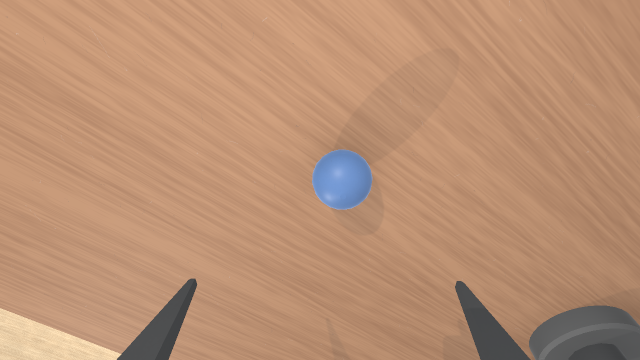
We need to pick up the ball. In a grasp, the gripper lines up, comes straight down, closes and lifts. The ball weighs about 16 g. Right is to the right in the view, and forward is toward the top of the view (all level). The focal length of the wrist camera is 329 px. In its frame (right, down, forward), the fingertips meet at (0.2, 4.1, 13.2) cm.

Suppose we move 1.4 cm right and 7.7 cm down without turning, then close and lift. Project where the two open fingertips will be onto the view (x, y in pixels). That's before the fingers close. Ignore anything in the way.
(264, 180) and (438, 180)

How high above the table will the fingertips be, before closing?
2.4 cm

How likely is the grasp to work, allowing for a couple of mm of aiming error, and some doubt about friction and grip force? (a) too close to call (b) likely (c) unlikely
a

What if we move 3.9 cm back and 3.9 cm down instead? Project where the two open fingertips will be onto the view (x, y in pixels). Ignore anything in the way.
(233, 273) and (417, 275)

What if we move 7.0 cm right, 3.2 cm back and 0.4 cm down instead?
(362, 325) and (593, 328)

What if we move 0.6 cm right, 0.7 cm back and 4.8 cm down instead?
(239, 220) and (434, 221)

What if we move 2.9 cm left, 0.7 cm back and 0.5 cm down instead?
(136, 281) and (378, 283)
